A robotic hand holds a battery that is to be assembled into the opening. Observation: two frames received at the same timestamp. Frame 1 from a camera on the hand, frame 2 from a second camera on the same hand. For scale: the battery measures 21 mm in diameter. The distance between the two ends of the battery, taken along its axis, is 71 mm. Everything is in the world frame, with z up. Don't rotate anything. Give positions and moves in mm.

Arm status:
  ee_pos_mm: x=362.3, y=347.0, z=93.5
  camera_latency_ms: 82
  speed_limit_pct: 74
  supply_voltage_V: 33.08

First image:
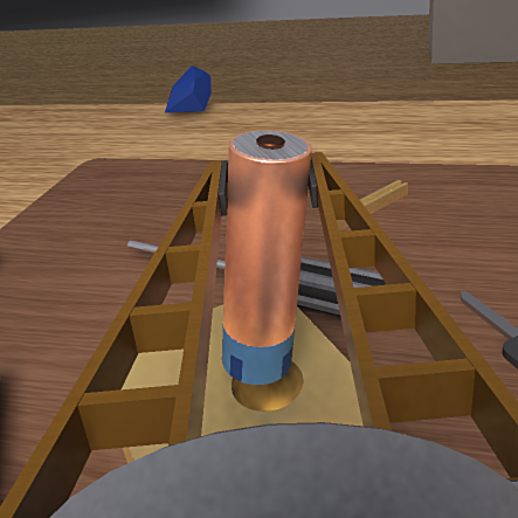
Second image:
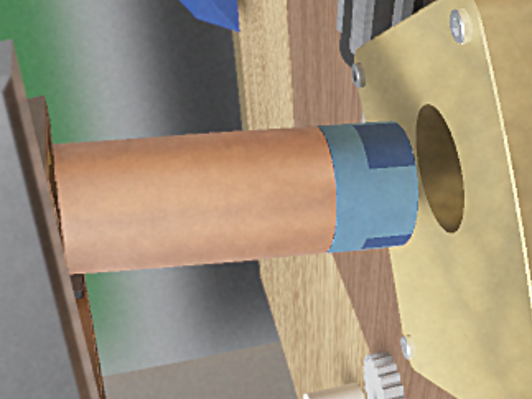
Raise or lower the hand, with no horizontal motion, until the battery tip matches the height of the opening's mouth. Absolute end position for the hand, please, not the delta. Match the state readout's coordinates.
x=362.3, y=347.0, z=86.9
